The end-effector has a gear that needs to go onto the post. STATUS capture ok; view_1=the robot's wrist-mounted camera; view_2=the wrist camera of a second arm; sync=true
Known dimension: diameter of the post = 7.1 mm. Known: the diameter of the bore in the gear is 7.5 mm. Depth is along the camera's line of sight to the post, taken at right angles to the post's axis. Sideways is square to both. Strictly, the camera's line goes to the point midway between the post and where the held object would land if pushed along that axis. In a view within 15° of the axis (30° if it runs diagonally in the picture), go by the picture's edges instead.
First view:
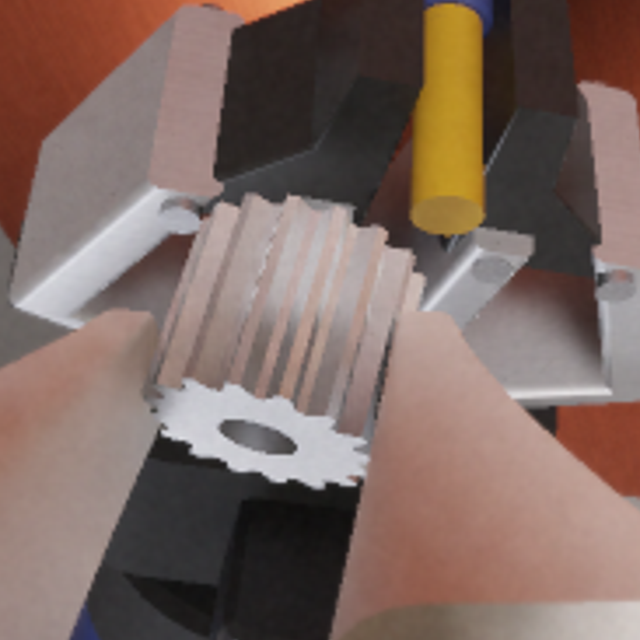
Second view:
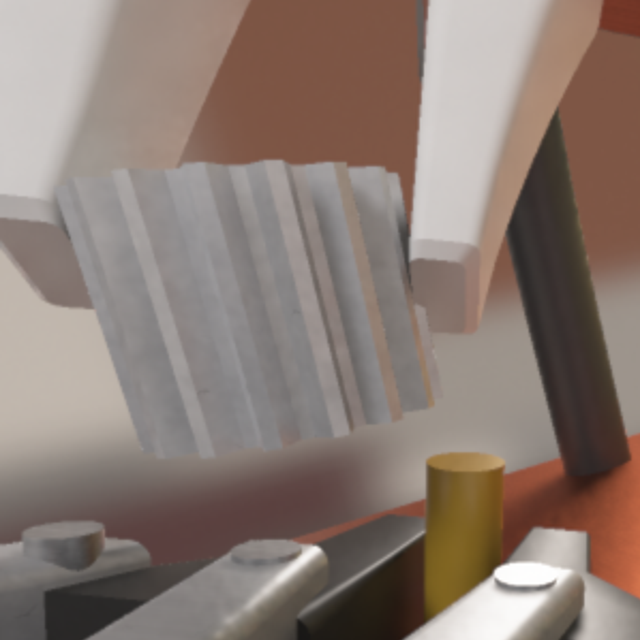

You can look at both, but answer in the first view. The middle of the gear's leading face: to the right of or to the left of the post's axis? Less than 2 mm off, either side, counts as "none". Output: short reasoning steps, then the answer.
Leading end at (311, 260), post at (447, 215)
Gap along the axis ≈ 4.1 mm
Pushed straight on, it lands at (313, 224)
Its miss has a component of 132.8 px left
Scale that way ≈ 10.31 px/mm
Offset = 132.8 / 10.31 = 12.9 mm
Answer: left

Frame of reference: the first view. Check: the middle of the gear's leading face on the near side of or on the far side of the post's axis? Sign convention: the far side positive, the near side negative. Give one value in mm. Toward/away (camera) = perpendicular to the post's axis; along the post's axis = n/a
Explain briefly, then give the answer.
The first view: leading end at (311, 260), post at (447, 215)
The second view: leading end at (305, 417), post at (466, 461)
Let g be the gap along the axis, d the offset away from the first view's camera, and s the offset to the right in the first view
s ≈ -12.9 mm
In the first view it looks 4.4 mm out along the axis: 0.84 g + 0.54 d + 0.03 s = 4.4
In the second view it looks 3.5 mm out along the axis: 0.97 g - 0.26 d - 0.02 s = 3.5
Solving: g = 4.0 mm, d = 2.6 mm
Answer: 2.6

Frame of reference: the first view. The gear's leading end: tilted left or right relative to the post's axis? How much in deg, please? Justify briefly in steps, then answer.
Leading end at (311, 260)
10 mm back along its center line: (283, 351)
If it were straight, that would be at (304, 353)
The difference has a component of 21.6 px left
At about 10.78 px/mm, that's 21.6 / 10.78 = 2.0 mm
Its tail end leans asin(2.0 / 10) = 12° that way, so its leading end points right
Answer: 12° right

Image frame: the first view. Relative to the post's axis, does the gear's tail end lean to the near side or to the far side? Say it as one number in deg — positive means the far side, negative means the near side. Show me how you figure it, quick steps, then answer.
If it were straight, the gear would be seen about 60° from end-on
It's seen about 62° from end-on
Its tail end leans 62 - 60 = 2° to the far side, so its leading end points to the near side
Answer: 2

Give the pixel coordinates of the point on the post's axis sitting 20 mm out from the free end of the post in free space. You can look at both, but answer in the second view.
(471, 241)

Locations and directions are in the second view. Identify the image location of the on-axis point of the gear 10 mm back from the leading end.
(274, 298)

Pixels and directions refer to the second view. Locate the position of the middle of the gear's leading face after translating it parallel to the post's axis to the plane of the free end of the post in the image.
(307, 463)
